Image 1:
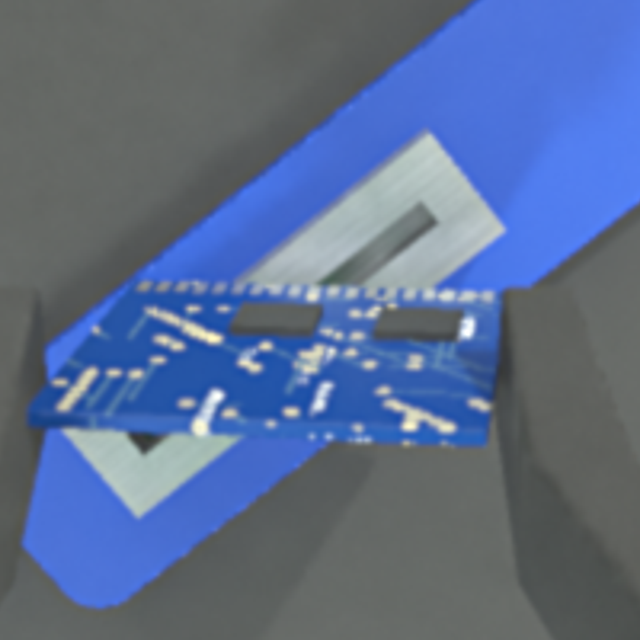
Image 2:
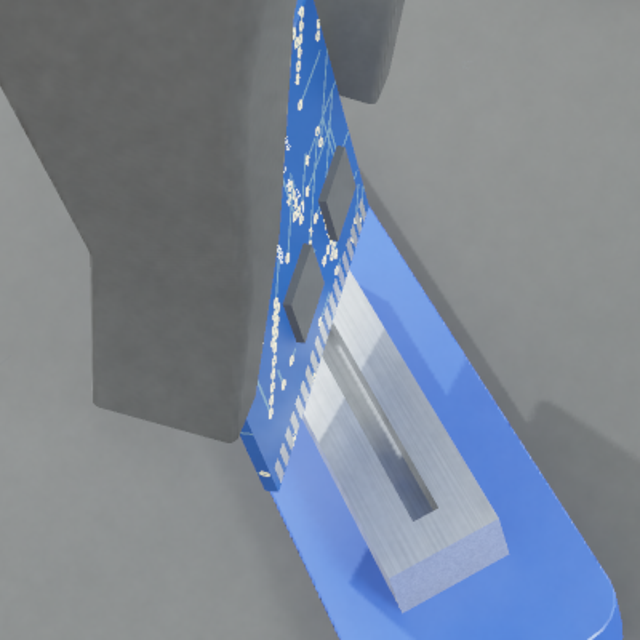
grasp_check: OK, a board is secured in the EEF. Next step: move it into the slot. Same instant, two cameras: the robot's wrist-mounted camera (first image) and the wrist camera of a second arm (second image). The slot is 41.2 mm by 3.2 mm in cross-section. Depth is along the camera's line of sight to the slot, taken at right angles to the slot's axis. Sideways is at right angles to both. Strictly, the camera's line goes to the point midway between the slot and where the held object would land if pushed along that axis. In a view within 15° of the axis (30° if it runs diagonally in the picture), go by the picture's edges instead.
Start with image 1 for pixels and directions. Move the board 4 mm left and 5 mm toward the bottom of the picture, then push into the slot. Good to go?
No. Tilt the board's tail end 8° right and 6° toward the top of the picture, pivoting on its leading end. Turn it 39° counterclockwise, as seen from its tail end. Then make that move, and guide it straight in.
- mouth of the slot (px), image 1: [280, 330]
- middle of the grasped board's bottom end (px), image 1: [318, 292]
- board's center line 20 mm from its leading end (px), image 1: [289, 351]
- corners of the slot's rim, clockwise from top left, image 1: [125, 434], [421, 200], [439, 223], [143, 456]
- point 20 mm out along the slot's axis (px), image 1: [275, 371]
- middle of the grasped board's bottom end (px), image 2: [320, 340]
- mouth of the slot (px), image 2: [357, 391]
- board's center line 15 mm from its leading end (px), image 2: [296, 271]
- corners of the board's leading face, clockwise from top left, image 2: [356, 206], [369, 208], [279, 492], [265, 490]
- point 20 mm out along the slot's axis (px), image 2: [316, 280]
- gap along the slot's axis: 4 mm
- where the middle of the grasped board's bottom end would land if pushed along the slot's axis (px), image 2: [328, 362]
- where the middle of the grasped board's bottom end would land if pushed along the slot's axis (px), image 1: [318, 285]

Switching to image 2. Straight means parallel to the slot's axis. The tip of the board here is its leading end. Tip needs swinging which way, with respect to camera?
Toward the camera.

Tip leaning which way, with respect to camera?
Away from the camera.
